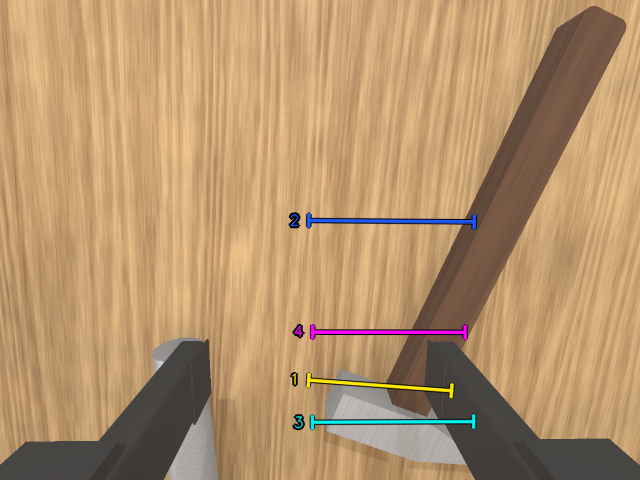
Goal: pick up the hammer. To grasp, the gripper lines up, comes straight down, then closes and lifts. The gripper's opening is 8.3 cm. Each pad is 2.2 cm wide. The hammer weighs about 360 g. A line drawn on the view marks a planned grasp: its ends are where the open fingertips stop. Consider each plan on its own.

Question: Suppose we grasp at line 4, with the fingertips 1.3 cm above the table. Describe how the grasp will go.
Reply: A finger hits the hammer on the way in.

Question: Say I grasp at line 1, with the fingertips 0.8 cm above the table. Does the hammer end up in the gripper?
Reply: Yes.
